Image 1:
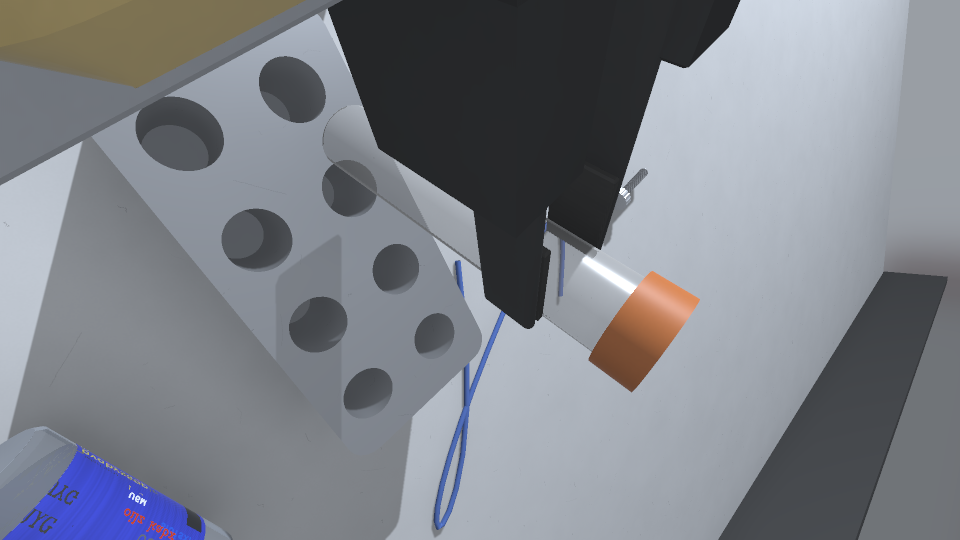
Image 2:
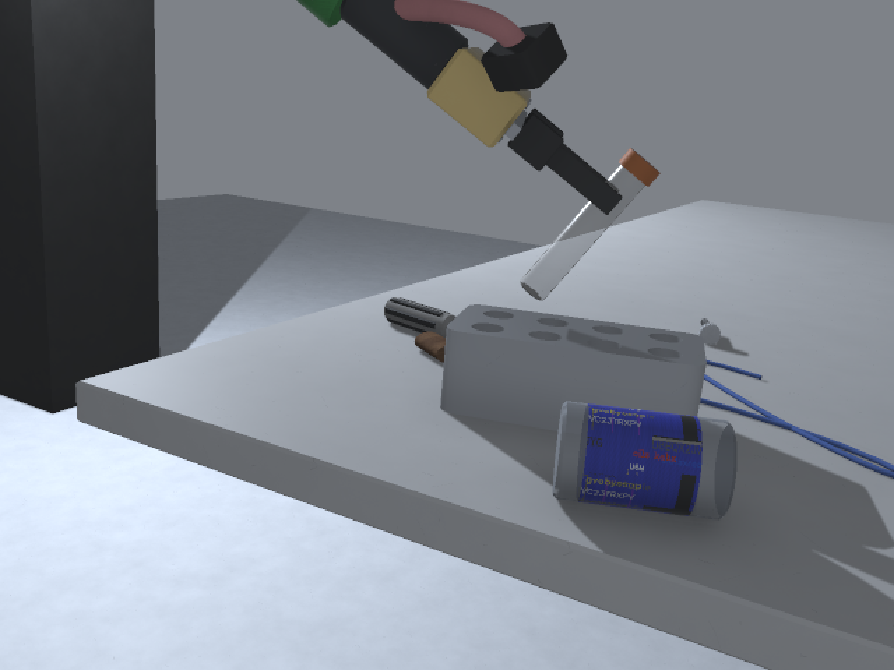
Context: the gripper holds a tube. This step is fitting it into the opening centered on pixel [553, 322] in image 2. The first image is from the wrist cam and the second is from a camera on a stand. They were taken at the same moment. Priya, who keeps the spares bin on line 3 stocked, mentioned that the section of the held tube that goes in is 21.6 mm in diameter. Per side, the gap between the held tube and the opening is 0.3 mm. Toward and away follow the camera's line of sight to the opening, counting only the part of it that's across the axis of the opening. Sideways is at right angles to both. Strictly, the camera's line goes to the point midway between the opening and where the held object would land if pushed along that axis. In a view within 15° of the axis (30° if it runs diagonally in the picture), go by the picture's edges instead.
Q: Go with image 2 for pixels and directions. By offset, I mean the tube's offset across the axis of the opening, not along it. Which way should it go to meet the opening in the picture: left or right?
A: Right

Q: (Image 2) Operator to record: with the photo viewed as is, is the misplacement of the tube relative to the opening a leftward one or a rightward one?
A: Leftward

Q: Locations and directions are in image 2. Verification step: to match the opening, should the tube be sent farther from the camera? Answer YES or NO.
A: NO

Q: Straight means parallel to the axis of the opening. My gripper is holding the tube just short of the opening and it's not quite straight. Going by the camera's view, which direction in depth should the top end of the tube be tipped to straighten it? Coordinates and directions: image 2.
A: Away from the camera

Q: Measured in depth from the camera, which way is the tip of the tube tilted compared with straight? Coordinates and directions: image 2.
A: Away from the camera

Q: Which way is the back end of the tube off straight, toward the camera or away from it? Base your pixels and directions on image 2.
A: Toward the camera, by 3°.

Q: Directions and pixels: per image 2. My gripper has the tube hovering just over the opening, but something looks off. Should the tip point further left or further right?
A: Further right.

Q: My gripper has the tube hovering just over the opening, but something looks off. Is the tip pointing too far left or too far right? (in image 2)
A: Too far left.
